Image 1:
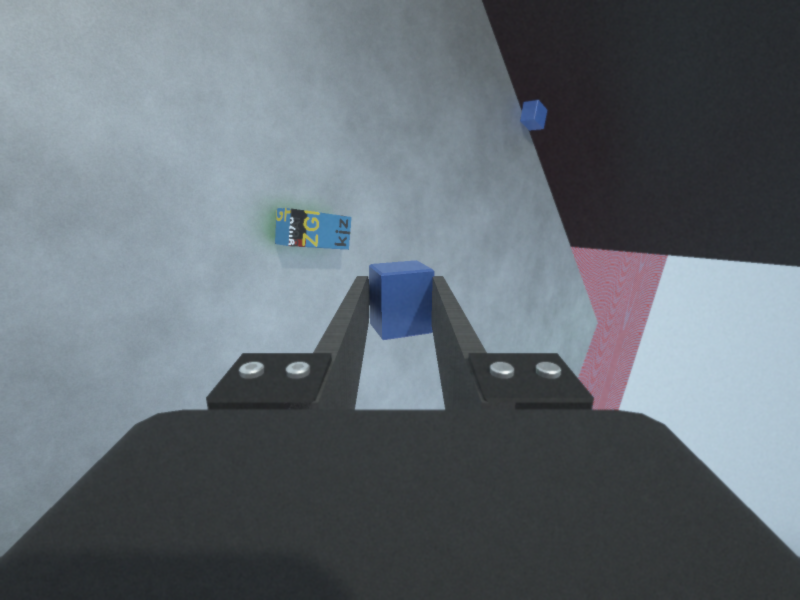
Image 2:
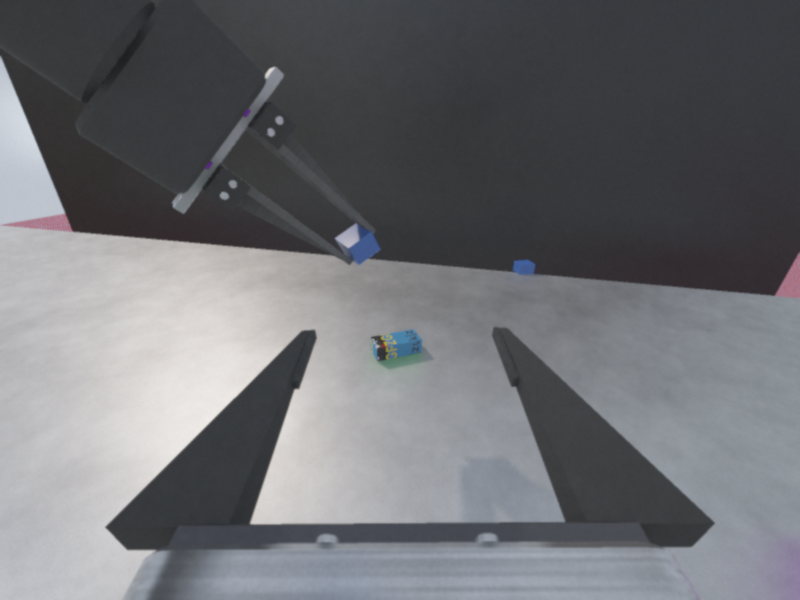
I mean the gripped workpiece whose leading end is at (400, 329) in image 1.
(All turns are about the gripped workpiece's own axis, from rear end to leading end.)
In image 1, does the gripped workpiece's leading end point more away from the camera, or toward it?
Away

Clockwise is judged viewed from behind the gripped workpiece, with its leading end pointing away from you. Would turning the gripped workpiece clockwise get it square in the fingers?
Yes
